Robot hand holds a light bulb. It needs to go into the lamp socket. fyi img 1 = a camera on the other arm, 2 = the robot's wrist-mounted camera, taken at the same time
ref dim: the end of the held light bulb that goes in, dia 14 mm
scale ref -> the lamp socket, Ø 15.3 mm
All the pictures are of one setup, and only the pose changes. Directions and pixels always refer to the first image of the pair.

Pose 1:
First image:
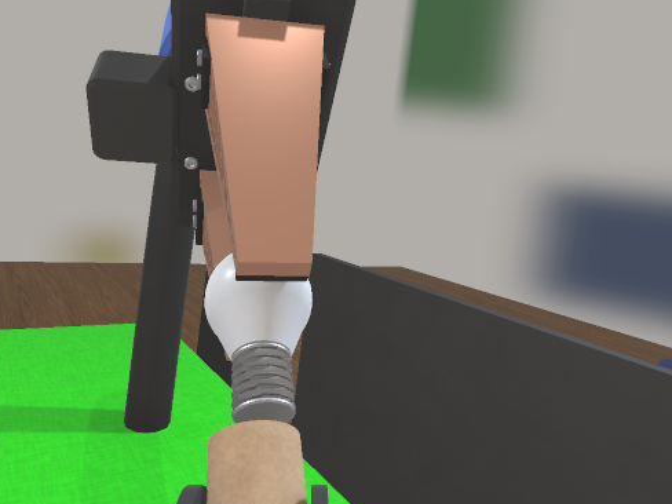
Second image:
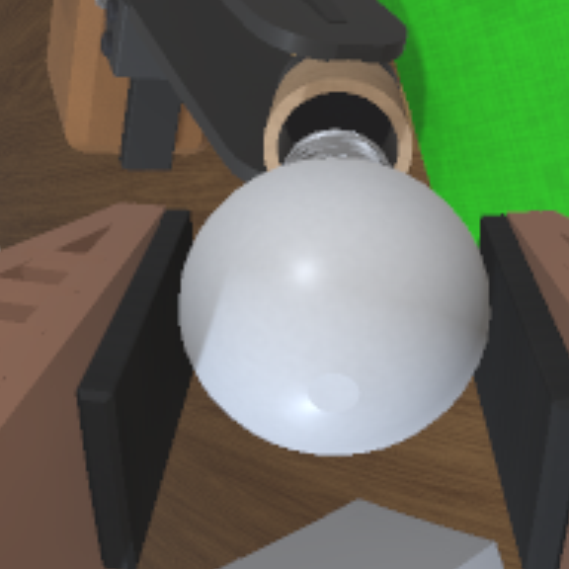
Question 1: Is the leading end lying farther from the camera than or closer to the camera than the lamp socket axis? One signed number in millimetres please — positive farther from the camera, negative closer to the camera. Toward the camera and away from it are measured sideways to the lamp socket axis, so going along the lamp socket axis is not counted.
0.2
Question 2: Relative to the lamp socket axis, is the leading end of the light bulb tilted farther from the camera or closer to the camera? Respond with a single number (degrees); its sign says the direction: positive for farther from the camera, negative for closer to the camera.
0
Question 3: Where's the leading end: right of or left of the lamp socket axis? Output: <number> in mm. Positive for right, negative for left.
2.3
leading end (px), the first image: x=264, y=416
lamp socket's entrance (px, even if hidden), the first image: x=254, y=441

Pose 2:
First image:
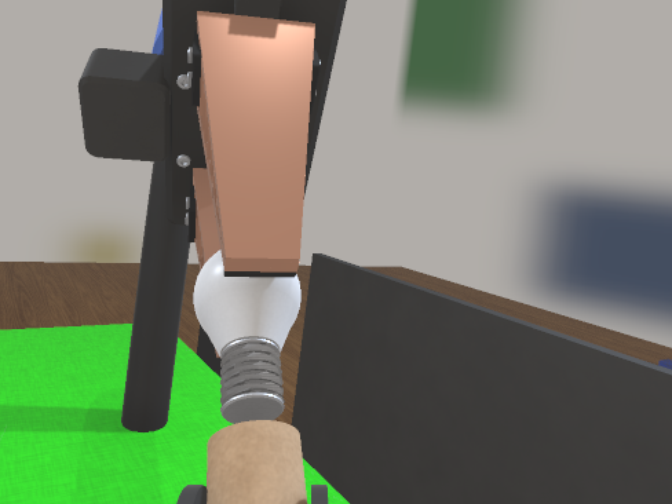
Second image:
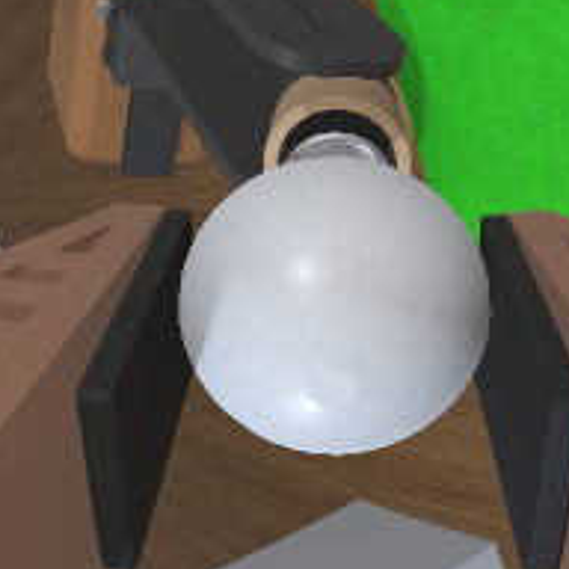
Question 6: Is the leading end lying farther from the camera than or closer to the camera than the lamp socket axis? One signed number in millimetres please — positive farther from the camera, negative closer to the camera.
0.0
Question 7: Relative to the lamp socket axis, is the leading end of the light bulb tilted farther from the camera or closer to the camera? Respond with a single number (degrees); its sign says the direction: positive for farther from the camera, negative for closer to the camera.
0
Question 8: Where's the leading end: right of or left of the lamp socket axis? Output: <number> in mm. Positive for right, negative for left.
0.0
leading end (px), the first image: x=252, y=411
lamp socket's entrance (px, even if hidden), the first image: x=254, y=441

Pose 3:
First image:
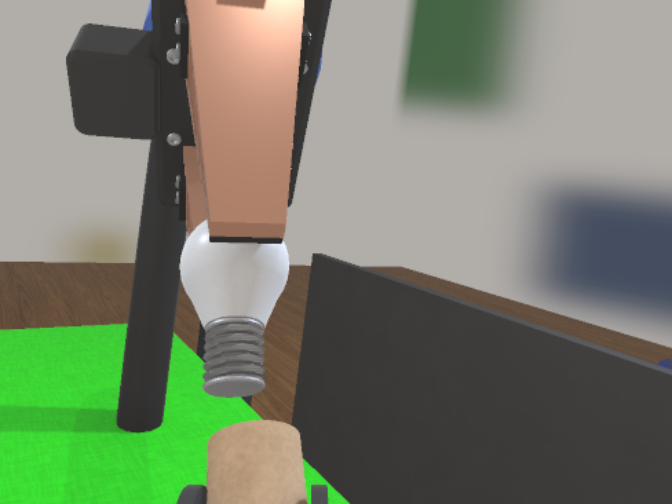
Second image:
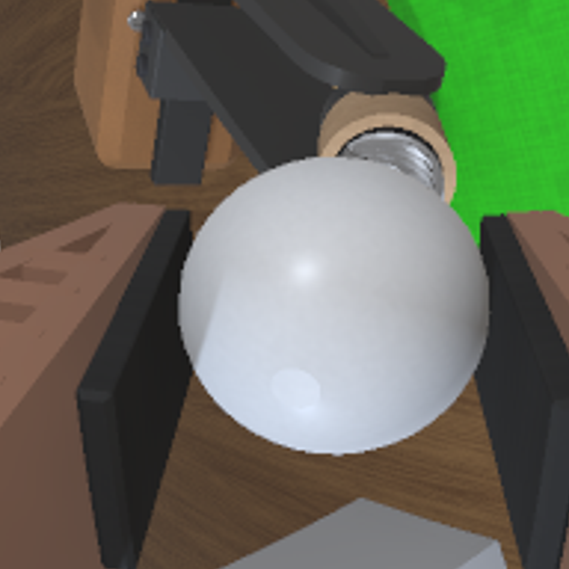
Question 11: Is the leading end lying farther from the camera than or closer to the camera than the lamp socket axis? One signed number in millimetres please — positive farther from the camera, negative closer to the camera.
-0.7
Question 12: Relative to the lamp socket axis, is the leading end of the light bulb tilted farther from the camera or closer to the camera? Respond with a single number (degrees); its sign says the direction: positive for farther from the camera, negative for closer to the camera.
12
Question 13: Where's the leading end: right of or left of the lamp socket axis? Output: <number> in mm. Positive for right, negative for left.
-3.9
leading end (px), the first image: x=234, y=389
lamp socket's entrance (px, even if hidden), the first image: x=254, y=441
